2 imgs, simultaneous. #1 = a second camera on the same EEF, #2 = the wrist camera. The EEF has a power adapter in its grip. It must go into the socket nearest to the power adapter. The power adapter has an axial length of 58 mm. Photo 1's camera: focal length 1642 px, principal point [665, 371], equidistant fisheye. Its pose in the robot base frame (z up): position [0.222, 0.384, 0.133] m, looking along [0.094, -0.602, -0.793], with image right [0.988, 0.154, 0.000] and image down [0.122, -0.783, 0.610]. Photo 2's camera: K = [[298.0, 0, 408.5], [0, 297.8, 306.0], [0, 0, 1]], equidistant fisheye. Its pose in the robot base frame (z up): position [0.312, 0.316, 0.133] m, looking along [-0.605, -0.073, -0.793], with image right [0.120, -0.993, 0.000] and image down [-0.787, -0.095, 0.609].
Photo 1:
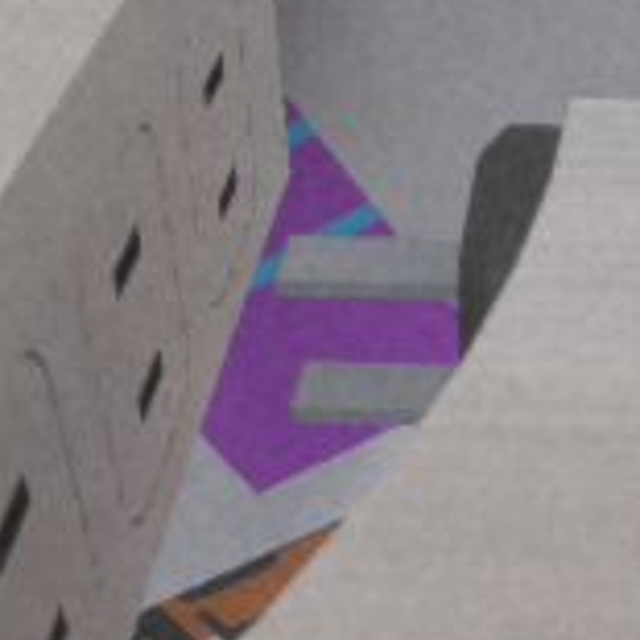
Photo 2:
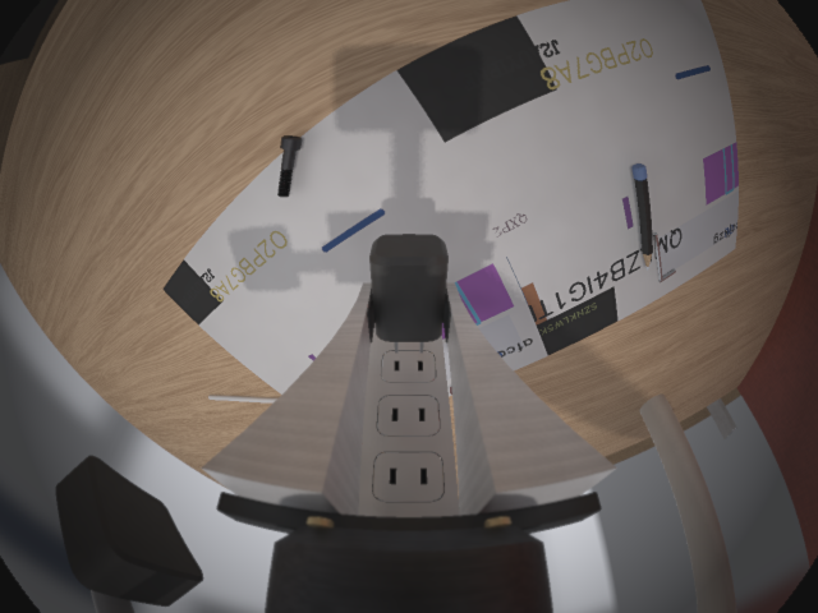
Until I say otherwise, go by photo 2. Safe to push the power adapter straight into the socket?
Yes. It's lined up and straight, so slide it straight in.
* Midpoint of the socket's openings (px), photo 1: [139, 324]
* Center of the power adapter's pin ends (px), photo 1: [288, 329]
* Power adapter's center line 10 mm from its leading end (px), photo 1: [408, 332]
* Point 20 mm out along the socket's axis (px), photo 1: [374, 330]
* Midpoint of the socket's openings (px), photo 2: [408, 365]
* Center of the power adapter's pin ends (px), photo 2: [409, 349]
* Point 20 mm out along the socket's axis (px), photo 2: [408, 339]
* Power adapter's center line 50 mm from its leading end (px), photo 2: [409, 262]
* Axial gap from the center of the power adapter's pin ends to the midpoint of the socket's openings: 13 mm
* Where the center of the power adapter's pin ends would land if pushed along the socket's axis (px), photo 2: [409, 365]
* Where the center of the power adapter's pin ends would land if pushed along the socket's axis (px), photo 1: [140, 326]
